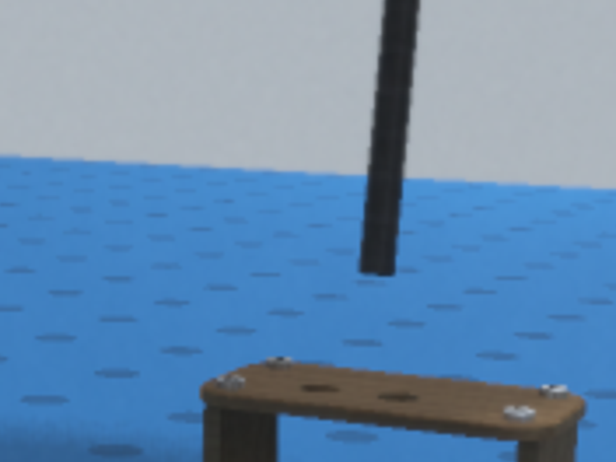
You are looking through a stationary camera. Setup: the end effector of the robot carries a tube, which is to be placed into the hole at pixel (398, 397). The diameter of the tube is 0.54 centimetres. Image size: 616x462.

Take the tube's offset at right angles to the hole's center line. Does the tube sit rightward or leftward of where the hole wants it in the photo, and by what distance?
Leftward, 4.1 mm
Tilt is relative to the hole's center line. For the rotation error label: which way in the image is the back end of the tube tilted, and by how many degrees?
Right, 3.0°
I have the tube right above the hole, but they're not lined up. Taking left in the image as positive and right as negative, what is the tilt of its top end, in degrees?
-3.0°
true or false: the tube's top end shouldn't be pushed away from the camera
true
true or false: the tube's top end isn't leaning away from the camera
false
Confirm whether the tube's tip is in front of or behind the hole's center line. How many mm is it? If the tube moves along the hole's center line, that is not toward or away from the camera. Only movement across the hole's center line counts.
Hard to tell from this view: probably between 11.0 mm in front and 2.0 mm behind. I'd look again from closer, or from another side.
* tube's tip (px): [376, 274]
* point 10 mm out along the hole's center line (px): [400, 333]
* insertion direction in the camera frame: [-0.01, 0.98, 0.17]
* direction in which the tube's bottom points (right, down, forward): [-0.10, 0.99, -0.03]
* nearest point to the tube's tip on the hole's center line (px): [403, 271]
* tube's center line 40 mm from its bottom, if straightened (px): [387, 5]
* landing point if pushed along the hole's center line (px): [371, 401]
